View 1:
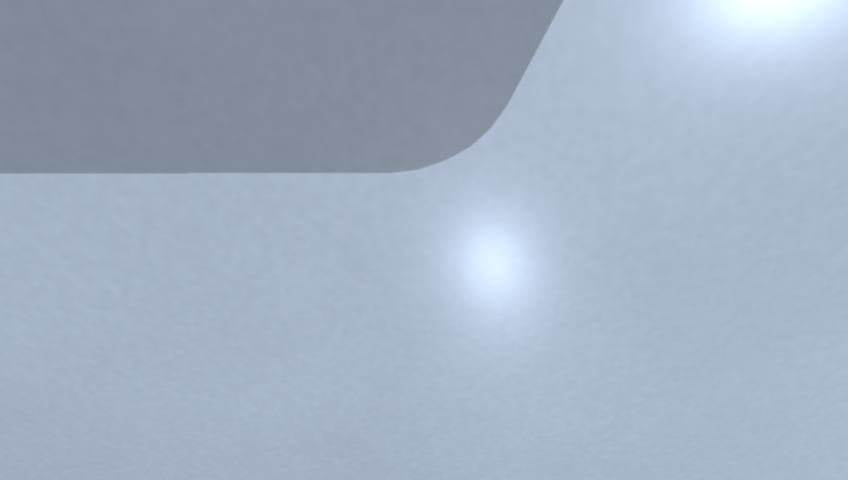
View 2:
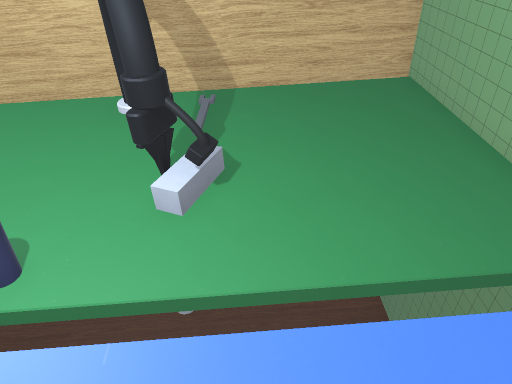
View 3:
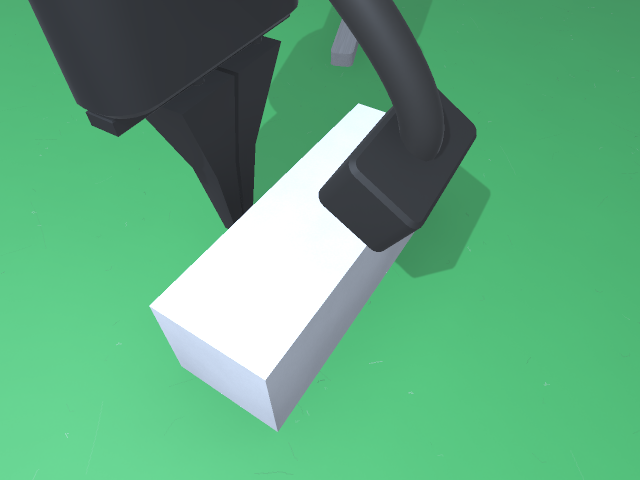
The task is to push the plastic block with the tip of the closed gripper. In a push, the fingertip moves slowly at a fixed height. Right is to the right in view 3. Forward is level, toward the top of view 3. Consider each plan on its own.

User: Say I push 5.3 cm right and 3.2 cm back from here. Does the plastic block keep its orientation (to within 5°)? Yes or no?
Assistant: Yes

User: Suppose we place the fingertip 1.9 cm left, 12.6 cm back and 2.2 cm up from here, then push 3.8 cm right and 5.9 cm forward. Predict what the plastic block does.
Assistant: It slides along with almost no turn.

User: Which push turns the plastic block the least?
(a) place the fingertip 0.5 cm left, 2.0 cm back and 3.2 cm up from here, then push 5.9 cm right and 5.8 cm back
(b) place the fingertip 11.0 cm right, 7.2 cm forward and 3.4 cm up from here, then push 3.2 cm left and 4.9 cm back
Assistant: (b)

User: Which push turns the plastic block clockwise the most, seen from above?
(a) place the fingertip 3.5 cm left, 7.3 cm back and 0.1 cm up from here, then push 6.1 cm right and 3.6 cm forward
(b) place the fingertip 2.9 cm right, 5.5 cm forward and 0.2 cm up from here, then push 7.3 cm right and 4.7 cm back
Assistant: (b)
